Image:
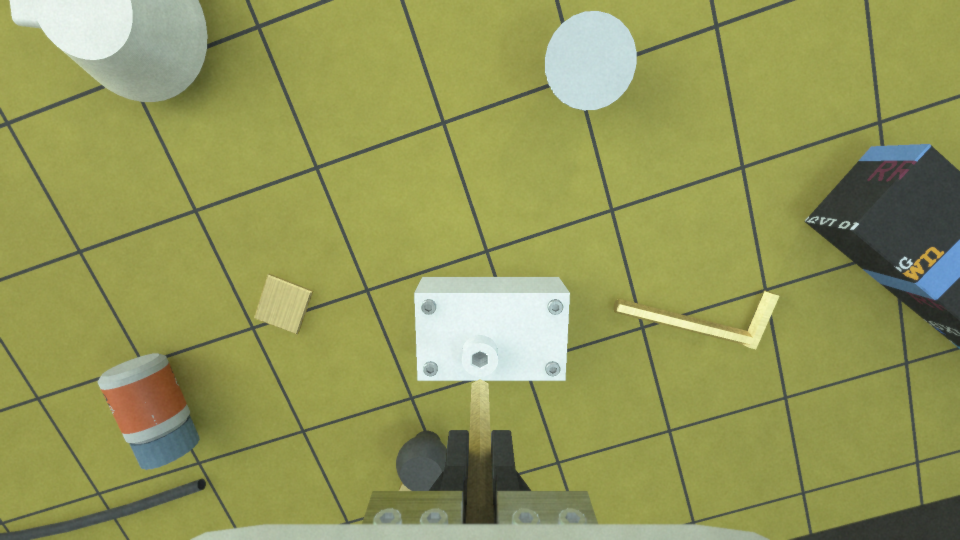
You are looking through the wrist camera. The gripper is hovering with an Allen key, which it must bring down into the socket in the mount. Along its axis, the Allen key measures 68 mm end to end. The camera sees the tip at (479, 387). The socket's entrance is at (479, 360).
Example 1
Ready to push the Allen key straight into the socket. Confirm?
Yes. It's lined up and straight, so slide it straight in.
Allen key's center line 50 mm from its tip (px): (479, 498)
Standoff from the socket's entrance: 21 mm
